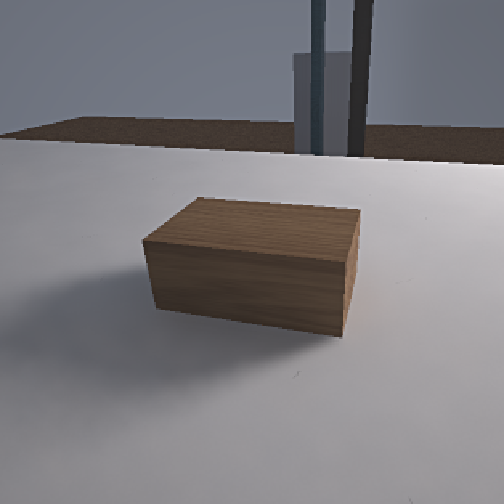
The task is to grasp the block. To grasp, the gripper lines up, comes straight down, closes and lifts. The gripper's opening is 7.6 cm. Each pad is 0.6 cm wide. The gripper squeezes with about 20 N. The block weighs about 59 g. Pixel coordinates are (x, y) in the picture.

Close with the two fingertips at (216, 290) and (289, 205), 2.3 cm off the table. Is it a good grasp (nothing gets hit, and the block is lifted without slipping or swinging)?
Yes
